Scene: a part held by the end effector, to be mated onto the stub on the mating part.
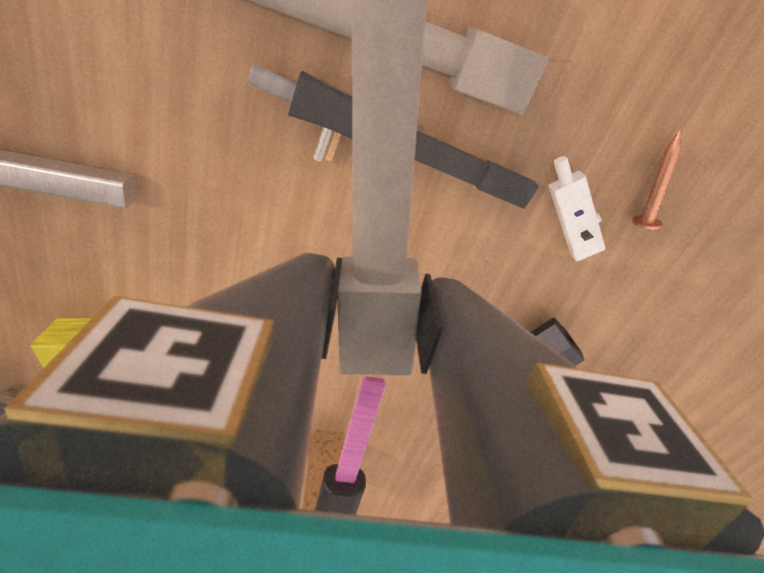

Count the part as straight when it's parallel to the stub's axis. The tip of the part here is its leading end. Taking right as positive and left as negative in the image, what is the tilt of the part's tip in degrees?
10.1°
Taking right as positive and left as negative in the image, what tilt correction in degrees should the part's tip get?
-10.1°
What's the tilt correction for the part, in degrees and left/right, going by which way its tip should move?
10.1° left
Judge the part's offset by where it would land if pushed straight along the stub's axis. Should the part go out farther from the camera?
Yes
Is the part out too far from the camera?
No
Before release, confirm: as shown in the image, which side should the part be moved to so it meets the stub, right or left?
Right
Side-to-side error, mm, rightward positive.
-1 mm
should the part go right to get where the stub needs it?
yes
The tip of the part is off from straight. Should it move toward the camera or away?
toward
